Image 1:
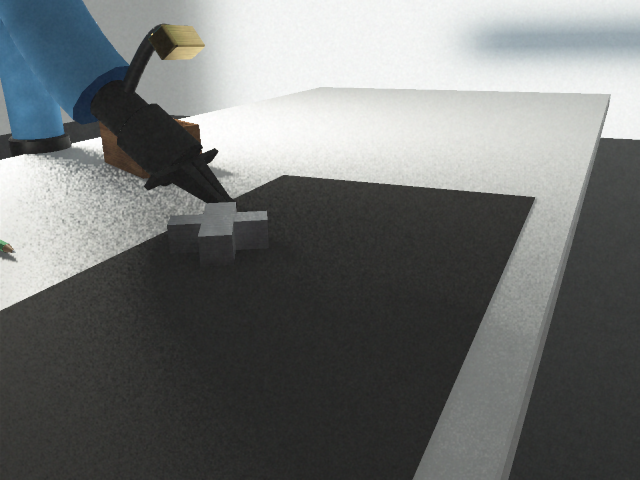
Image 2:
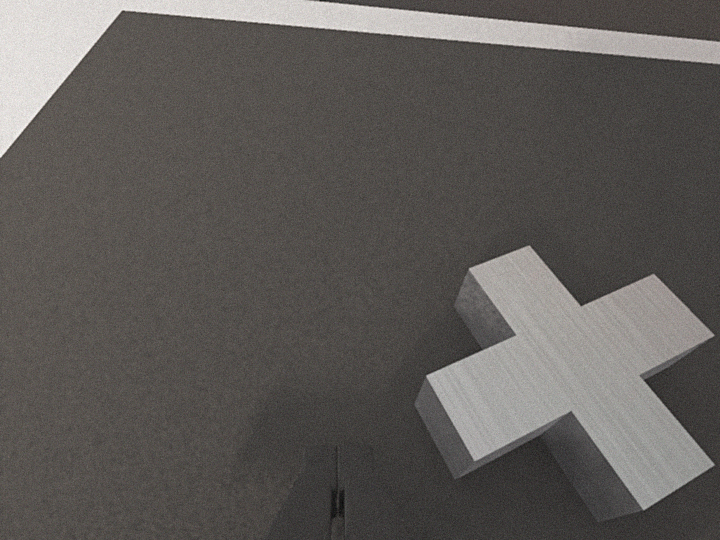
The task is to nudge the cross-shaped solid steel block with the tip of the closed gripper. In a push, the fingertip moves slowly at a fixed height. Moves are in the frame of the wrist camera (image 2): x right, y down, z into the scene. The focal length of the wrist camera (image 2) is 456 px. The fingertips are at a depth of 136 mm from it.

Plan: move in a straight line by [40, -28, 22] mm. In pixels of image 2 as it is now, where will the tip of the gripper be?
[458, 353]

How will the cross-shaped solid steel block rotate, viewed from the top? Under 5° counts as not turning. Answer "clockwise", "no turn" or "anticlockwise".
clockwise

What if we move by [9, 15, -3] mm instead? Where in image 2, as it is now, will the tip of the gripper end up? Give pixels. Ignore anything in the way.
[367, 514]

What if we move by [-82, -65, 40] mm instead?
[132, 246]

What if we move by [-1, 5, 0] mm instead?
[335, 475]

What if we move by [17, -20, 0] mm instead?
[394, 391]
